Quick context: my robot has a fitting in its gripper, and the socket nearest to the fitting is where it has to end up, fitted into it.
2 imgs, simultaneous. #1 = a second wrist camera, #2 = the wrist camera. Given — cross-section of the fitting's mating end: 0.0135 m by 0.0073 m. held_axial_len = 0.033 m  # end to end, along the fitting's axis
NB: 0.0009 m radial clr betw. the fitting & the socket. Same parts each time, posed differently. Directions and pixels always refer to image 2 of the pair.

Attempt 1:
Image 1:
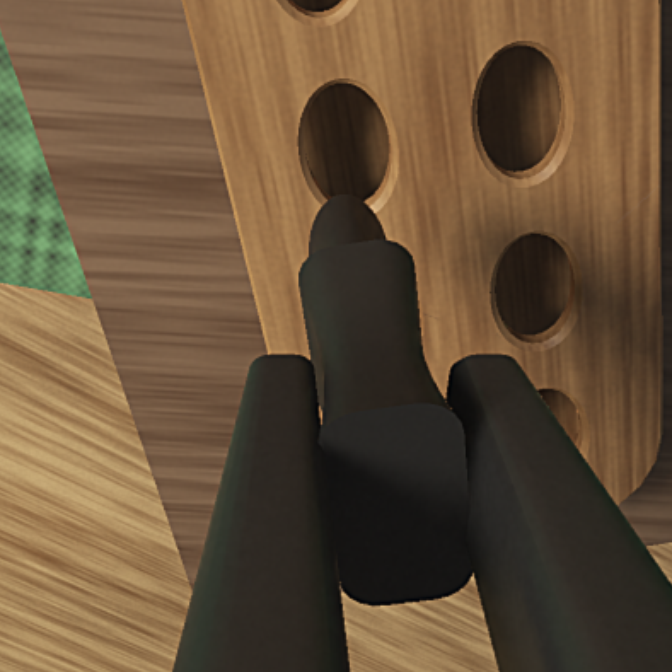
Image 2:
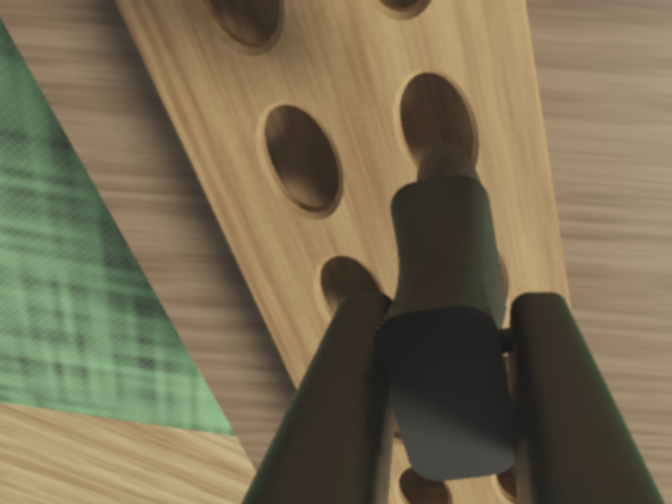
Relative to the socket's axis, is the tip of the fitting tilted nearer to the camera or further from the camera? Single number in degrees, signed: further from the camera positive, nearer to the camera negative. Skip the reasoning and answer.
0

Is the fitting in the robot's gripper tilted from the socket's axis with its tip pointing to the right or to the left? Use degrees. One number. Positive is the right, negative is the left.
0

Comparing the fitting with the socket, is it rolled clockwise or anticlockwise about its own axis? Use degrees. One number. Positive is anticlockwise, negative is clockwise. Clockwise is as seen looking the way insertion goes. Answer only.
-2

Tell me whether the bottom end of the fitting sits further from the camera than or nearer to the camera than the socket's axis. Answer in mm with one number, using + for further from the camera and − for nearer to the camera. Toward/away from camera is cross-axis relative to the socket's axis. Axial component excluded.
-1

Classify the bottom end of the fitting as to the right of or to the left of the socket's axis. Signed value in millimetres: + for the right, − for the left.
2

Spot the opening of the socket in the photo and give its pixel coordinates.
[436, 134]

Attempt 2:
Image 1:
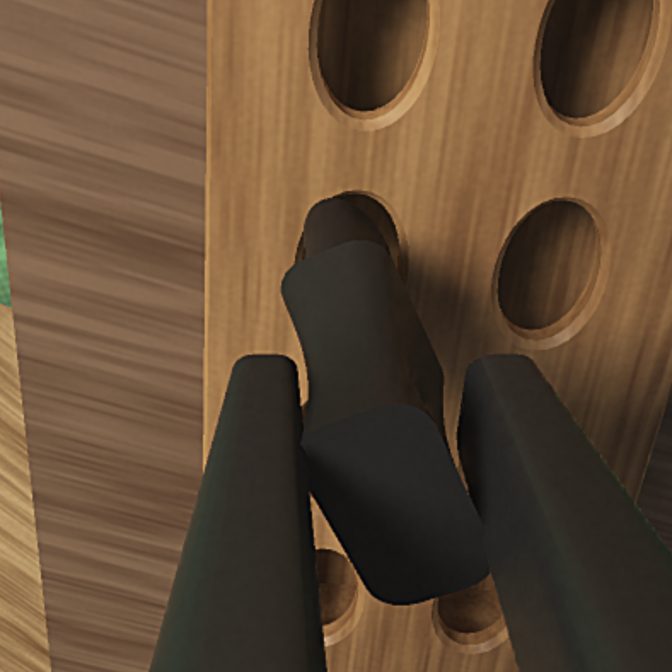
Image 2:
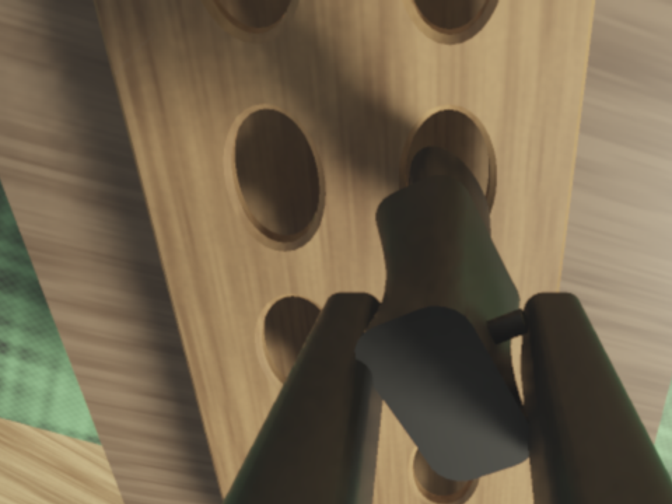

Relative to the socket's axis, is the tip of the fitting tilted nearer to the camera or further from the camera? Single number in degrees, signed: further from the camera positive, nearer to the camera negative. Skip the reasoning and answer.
0

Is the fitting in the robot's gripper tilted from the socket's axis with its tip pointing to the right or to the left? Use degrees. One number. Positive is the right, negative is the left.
2

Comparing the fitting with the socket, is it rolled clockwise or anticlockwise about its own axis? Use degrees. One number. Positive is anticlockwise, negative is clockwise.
26

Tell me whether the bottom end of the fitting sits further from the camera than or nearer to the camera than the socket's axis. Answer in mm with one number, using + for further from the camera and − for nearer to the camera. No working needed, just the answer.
2

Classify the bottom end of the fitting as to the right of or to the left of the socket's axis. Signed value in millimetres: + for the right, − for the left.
0

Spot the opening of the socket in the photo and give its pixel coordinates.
[448, 182]

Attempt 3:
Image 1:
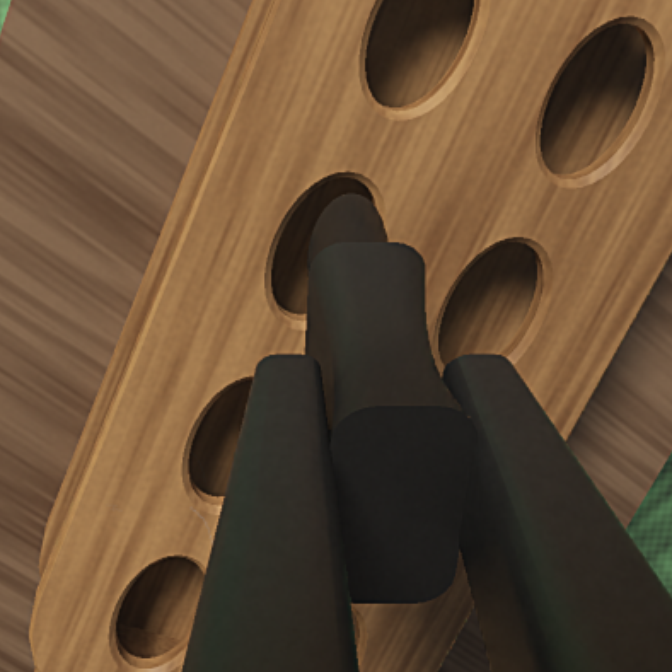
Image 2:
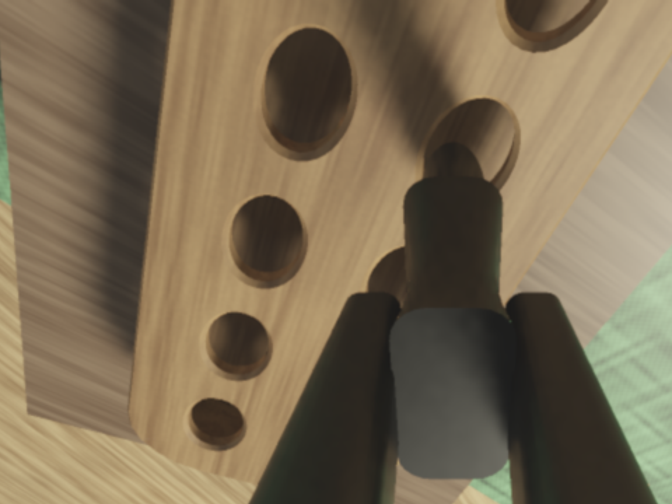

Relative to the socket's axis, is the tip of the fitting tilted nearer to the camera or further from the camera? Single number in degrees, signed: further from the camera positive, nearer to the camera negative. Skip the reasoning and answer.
12

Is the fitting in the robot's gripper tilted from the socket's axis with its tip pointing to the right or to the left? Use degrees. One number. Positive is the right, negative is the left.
-3

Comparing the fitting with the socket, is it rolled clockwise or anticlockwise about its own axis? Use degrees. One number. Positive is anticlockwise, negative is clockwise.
22

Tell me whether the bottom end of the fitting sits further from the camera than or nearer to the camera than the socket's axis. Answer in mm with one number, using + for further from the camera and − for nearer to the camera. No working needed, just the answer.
1

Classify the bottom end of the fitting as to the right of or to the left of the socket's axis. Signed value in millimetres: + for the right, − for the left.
-1

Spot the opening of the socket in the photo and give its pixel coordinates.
[466, 160]
